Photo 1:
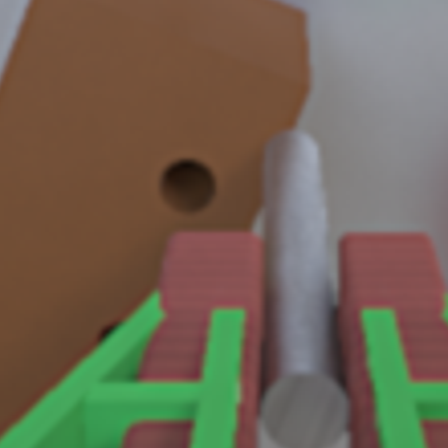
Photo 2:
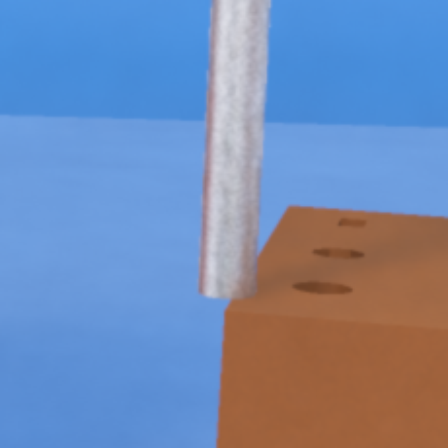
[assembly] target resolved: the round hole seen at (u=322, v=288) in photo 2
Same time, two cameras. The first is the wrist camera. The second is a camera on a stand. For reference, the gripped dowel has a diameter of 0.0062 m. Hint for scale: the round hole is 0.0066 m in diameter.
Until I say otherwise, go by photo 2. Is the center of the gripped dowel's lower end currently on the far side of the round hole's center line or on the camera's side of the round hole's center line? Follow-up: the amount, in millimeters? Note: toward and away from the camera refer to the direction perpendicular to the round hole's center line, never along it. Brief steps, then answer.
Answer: Photo 2: tip at [226, 292], round hole at [322, 288]
Photo 1: tip at [291, 156], round hole at [187, 186]
Let g be the gap along the axis, d the offset away from photo 2's camera, and s the offset to the right in photo 2
s ≈ -10.2 mm
In photo 2 it looks -1.2 mm out along the axis: 0.98 g + 0.2 d = -1.2
In photo 1 it looks -5.5 mm out along the axis: 0.36 g + 0.93 d - 0.07 s = -5.5
Solving: g = 0.2 mm, d = -6.7 mm
Final answer: 6.7 mm to the camera's side

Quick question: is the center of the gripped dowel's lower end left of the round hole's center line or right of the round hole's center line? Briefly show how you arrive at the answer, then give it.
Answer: Tip at [226, 292], round hole at [322, 288]
Gap along the axis ≈ 0.2 mm
Pushed straight in, it lands at [226, 294]
Its miss has a component of 95.6 px left
Scale that way ≈ 9.33 px/mm
Offset = 95.6 / 9.33 = 10.2 mm
Final answer: left

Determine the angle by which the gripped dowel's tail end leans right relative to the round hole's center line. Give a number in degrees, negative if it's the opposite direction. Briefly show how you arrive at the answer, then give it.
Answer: Tip at [226, 292]
20 mm back along its center line: [235, 108]
If it were straight, that would be at [237, 107]
The difference has a component of 2.0 px left
At about 9.53 px/mm, that's 2.0 / 9.53 = 0.2 mm
Its tail end leans asin(0.2 / 20) = 1° that way, so its tip points right
Final answer: -1

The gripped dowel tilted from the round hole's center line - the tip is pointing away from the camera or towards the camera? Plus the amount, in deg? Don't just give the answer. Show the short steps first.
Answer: Tip at [226, 292]
20 mm back along its center line: [235, 108]
If it were straight, that would be at [237, 107]
The difference has a component of 0.3 px towards the camera
At about 1.31 px/mm, that's 0.3 / 1.31 = 0.2 mm
Its tail end leans asin(0.2 / 20) = 1° that way, so its tip points away from the camera
Final answer: 1 degree away
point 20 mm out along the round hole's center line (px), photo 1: [171, 259]
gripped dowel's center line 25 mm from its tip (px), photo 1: [295, 244]
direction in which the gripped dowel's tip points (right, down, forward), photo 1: [-0.01, -0.14, 0.99]
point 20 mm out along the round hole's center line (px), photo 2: [334, 106]
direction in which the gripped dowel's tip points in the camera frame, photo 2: [-0.02, 0.98, 0.21]
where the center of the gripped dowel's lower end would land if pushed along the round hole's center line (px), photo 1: [291, 156]

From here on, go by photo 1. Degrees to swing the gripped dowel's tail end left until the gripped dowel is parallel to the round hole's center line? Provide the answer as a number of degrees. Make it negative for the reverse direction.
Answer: 1

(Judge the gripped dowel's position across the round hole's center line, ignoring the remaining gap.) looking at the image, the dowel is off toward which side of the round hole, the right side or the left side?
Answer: the right side

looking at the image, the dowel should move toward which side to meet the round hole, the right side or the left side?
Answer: the left side
